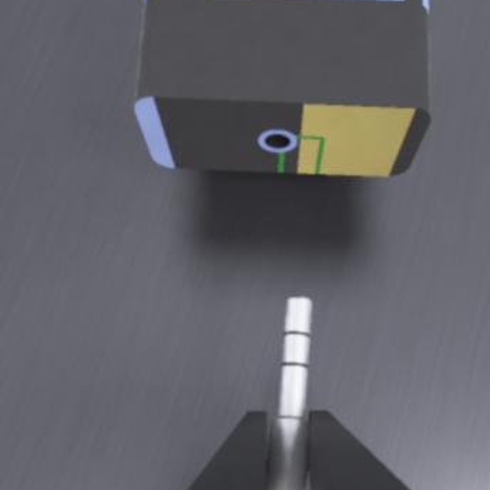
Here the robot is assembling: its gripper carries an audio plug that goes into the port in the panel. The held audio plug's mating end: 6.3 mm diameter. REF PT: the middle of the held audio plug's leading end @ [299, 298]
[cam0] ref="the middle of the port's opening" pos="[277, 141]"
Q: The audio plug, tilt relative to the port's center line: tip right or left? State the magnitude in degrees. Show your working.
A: Tip at [299, 298]
30 mm back along its center line: [290, 420]
If it were straight, that would be at [296, 421]
The difference has a component of 5.6 px left
At about 4.27 px/mm, that's 5.6 / 4.27 = 1.3 mm
Its tail end leans asin(1.3 / 30) = 2° that way, so its tip points right
So: 2° right
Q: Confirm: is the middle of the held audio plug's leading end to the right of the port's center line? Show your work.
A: Tip at [299, 298], port at [277, 141]
Gap along the axis ≈ 41.5 mm
Pushed straight in, it lands at [303, 145]
Its miss has a component of 26.0 px right
Scale that way ≈ 3.87 px/mm
Offset = 26.0 / 3.87 = 6.7 mm
So: yes
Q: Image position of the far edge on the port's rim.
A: [277, 148]
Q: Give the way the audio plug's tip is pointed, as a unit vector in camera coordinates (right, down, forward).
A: [0.08, -0.98, 0.21]
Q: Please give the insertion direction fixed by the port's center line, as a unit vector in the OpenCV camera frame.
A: [0.03, -0.98, 0.20]
